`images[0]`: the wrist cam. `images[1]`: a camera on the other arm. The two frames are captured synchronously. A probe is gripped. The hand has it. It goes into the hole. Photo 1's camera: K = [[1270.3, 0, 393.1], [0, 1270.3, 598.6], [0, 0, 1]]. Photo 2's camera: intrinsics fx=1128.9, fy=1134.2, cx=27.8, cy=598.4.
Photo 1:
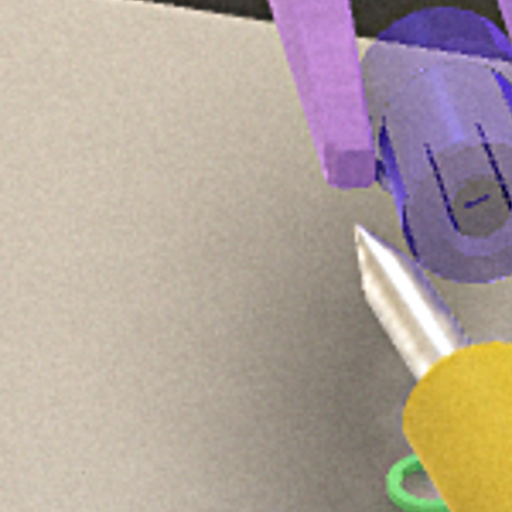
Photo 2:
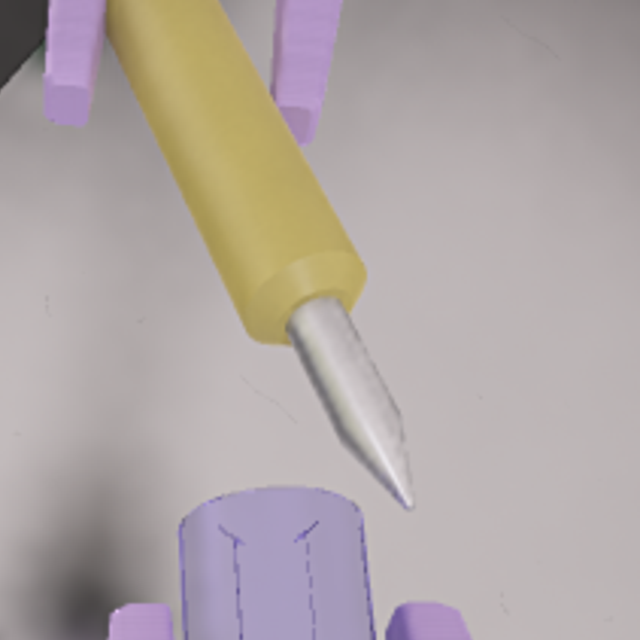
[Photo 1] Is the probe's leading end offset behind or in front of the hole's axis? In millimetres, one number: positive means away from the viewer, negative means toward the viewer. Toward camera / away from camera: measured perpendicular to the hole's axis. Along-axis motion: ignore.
-3.2
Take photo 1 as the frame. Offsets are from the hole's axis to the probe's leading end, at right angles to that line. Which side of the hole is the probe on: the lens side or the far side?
the lens side
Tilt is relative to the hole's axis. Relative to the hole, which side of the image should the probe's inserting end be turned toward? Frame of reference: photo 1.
Right
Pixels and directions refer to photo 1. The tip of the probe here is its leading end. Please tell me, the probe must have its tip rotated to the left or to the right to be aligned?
To the right.
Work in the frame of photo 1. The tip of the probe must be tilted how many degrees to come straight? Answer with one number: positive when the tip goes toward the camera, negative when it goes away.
-13°
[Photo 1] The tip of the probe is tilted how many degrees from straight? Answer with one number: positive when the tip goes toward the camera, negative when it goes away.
+13°
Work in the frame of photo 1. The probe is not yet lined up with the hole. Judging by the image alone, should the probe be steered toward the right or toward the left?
Toward the right
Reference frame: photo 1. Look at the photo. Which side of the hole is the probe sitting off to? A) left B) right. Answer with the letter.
A
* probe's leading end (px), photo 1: (357, 228)
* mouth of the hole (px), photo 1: (482, 215)
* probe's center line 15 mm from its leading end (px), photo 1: (434, 345)
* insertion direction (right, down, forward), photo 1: [-0.14, -0.71, 0.69]
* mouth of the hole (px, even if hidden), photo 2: (268, 521)
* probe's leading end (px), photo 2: (411, 509)
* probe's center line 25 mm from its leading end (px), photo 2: (287, 266)
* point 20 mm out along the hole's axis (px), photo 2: (250, 291)
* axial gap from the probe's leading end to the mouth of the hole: 0.8 mm
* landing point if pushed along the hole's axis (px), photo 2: (412, 519)
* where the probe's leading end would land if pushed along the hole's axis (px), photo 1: (356, 223)
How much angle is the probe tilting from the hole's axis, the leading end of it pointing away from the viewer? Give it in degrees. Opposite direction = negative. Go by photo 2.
-4
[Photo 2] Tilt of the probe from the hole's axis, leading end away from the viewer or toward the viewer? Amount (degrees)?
4° toward
